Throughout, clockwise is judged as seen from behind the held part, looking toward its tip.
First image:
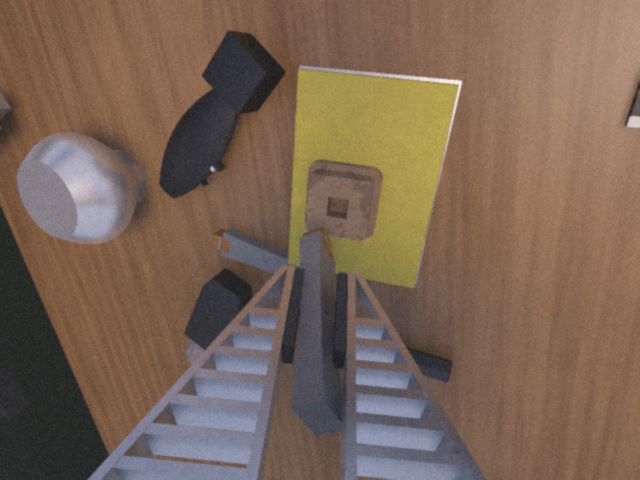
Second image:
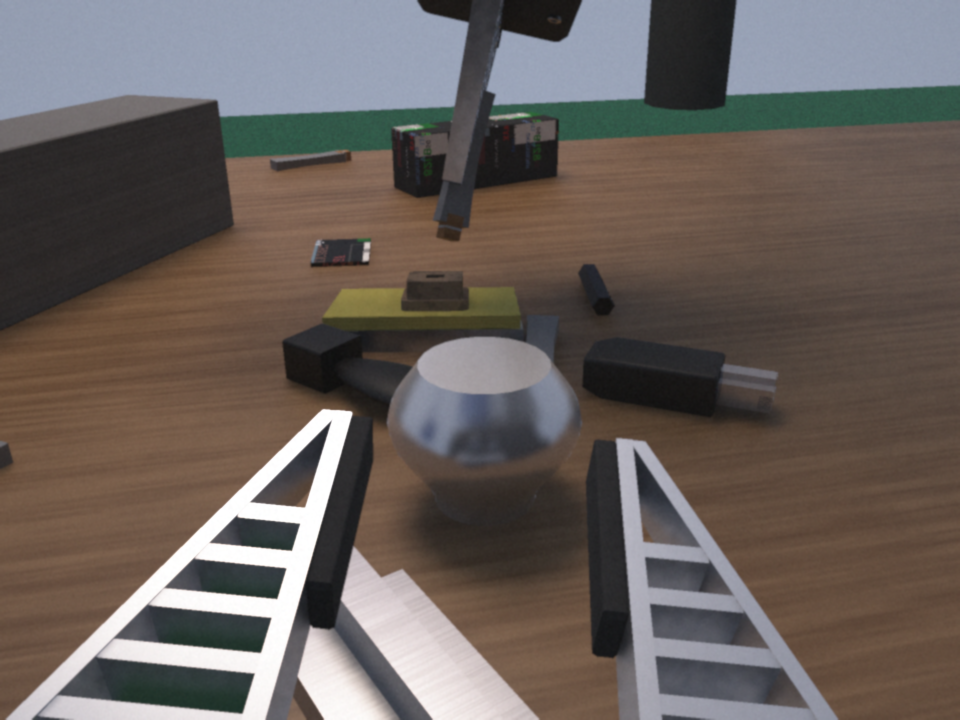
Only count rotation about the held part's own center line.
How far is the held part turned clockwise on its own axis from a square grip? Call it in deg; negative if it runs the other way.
-27
